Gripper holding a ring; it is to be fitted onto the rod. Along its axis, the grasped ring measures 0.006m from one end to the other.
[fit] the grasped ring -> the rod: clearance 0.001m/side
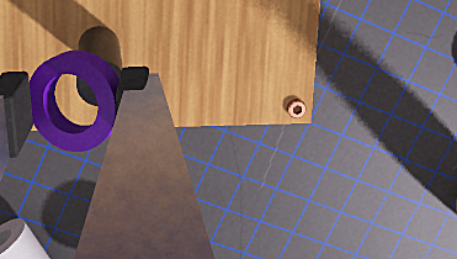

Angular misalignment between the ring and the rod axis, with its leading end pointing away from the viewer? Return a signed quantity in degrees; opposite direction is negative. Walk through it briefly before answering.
Leading end at [81, 96]
10 mm back along its center line: [60, 110]
If it were straight, that would be at [80, 114]
The difference has a component of 2.6 px toward the viewer
At about 4.27 px/mm, that's 2.6 / 4.27 = 0.6 mm
Its rear end leans asin(0.6 / 10) = 3° that way, so its leading end points away from the viewer
Answer: 3
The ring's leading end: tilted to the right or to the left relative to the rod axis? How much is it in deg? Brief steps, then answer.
Leading end at [81, 96]
10 mm back along its center line: [60, 110]
If it were straight, that would be at [80, 114]
The difference has a component of 20.3 px to the left
At about 4.6 px/mm, that's 20.3 / 4.6 = 4.4 mm
Its rear end leans asin(4.4 / 10) = 26° that way, so its leading end points to the right
Answer: 26° right
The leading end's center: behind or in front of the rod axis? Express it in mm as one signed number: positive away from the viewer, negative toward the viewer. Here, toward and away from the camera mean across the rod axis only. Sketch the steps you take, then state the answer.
Leading end at [81, 96], rod at [100, 83]
Gap along the axis ≈ 6.6 mm
Pushed straight on, it lands at [81, 86]
Its miss has a component of 2.3 px away from the viewer
Scale that way ≈ 3.86 px/mm
Offset = 2.3 / 3.86 = 0.6 mm
Answer: 0.6
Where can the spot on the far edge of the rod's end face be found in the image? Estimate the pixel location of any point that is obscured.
[100, 106]
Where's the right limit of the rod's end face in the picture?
[125, 82]
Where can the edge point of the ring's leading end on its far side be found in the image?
[80, 142]
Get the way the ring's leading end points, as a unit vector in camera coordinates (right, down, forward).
[0.32, -0.12, 0.94]
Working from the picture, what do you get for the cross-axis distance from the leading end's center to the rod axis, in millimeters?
4.7
